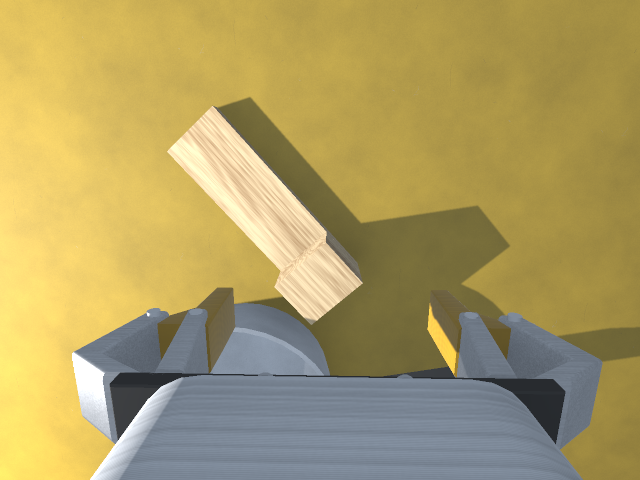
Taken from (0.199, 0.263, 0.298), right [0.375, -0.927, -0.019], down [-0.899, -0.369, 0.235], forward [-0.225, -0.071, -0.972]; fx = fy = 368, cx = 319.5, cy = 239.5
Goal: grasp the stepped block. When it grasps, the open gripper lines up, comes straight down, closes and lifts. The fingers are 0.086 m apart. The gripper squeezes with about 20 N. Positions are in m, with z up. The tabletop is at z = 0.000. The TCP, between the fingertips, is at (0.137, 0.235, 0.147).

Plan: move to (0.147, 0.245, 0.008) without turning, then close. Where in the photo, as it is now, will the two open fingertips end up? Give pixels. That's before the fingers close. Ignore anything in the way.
(268, 220) and (376, 221)

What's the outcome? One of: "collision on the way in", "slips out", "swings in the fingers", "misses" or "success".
collision on the way in
